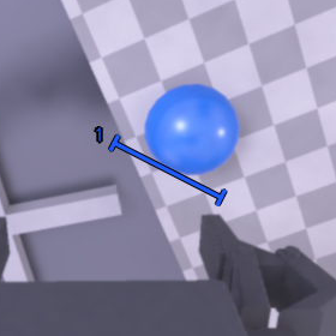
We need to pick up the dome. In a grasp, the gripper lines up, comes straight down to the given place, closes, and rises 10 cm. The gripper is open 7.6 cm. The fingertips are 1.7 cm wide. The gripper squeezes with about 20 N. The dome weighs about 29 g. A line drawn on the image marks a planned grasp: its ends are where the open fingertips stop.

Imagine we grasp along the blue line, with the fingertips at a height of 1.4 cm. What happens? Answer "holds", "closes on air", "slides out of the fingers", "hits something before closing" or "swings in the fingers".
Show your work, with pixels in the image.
Open fingertips: [114, 143] and [221, 197]
Way in: clear.
The fingers overlap it by 0.9 cm from their tips.
They meet a corner or a slope.
That's too steep for friction to hold.
Answer: slides out of the fingers
